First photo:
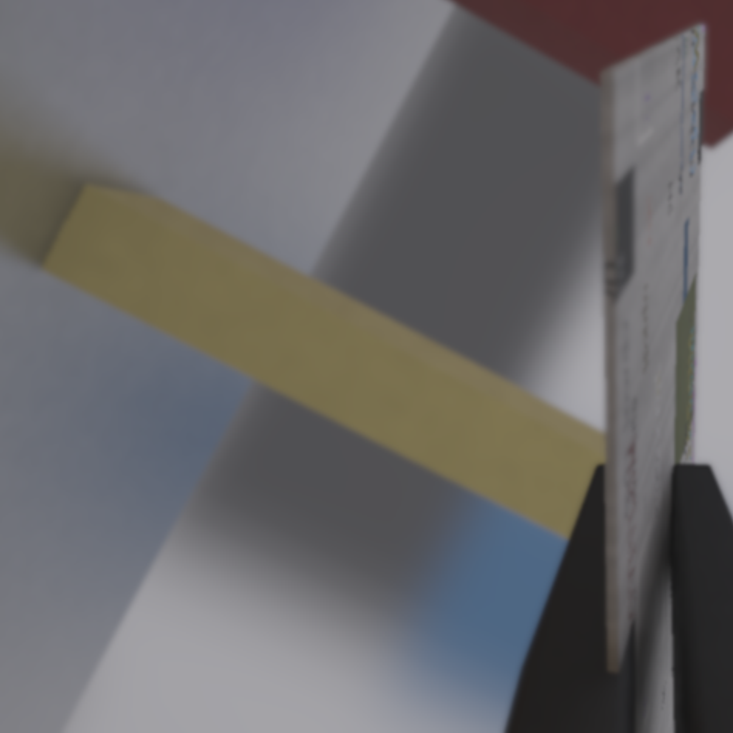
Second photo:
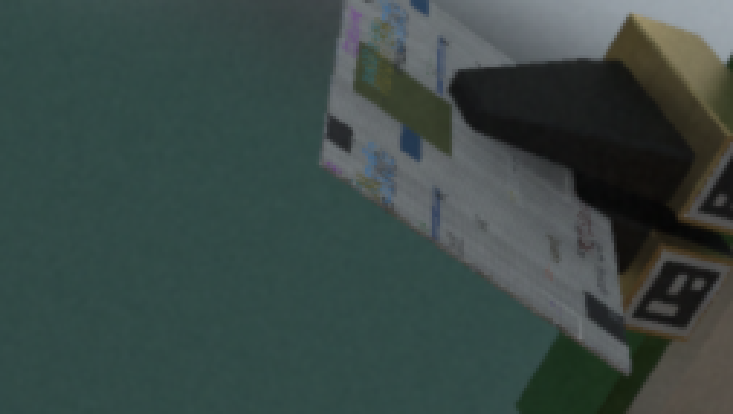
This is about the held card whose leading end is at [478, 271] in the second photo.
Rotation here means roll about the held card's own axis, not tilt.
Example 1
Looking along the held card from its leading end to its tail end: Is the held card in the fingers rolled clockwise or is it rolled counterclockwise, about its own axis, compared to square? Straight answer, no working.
Clockwise
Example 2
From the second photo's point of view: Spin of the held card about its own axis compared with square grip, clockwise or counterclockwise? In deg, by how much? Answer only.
10 degrees clockwise
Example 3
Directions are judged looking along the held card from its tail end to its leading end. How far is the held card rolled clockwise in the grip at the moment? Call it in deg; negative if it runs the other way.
-10
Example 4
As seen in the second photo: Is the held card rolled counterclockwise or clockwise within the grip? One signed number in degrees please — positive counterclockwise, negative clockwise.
-10
